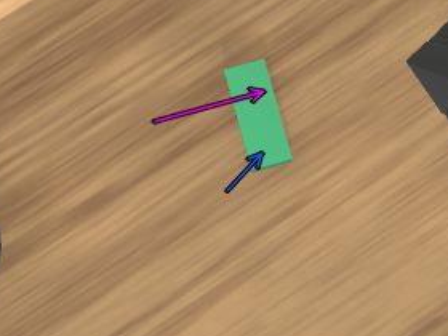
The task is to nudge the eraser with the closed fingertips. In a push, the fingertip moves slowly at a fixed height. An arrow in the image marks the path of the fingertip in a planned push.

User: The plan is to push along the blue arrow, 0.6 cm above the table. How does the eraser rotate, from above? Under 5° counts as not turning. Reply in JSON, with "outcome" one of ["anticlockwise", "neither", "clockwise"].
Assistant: {"outcome": "anticlockwise"}
